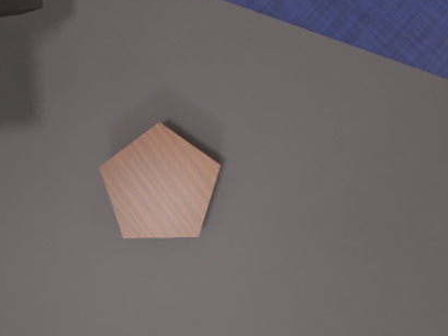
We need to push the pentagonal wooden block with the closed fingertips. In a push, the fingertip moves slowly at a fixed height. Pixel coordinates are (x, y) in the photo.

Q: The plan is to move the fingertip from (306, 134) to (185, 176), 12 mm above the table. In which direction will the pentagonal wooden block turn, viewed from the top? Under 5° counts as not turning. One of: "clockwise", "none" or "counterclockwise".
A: none
